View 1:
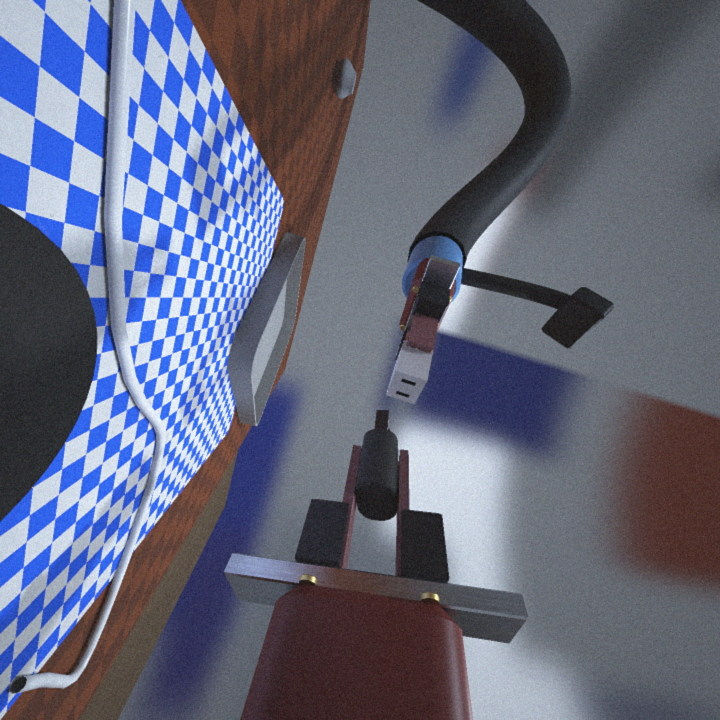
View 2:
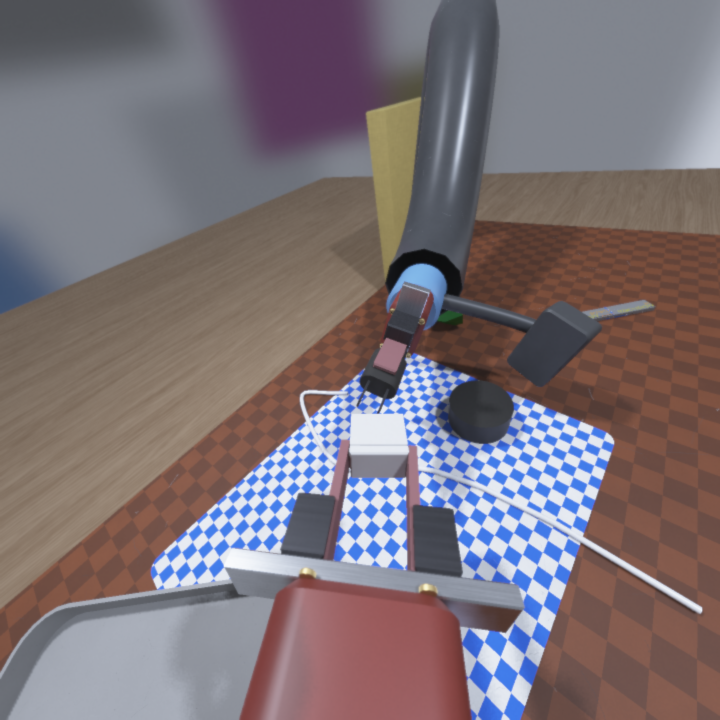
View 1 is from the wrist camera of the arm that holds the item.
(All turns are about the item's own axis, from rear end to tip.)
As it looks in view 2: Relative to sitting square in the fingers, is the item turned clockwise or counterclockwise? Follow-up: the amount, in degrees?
Clockwise, 5°
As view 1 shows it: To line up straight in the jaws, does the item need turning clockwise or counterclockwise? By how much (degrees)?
Clockwise, 5°
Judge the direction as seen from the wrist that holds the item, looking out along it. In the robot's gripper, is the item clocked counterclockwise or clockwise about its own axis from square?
Counterclockwise
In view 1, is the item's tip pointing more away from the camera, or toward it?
Away
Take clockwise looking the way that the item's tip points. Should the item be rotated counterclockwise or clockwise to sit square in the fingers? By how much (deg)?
Clockwise, 5°
